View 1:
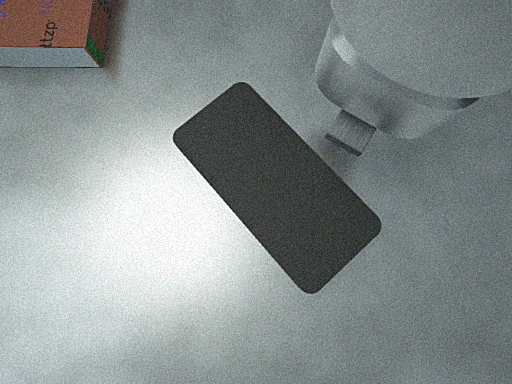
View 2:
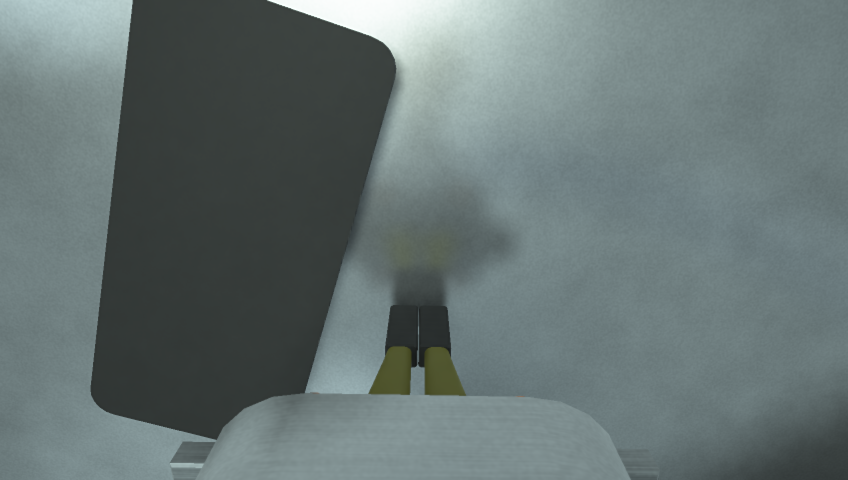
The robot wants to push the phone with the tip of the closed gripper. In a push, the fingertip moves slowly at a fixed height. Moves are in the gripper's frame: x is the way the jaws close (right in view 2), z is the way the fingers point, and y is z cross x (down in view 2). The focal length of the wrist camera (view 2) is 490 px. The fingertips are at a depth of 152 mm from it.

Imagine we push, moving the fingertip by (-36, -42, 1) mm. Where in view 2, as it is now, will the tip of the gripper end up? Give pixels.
(291, 178)

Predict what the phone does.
It slides, and turns counterclockwise by about 25° (seen from above).

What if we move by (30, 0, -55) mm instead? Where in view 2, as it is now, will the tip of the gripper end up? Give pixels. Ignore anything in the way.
(559, 450)

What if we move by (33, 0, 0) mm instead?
(525, 317)

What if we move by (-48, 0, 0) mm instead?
(262, 312)

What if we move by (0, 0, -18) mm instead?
(418, 347)

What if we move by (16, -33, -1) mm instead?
(476, 218)
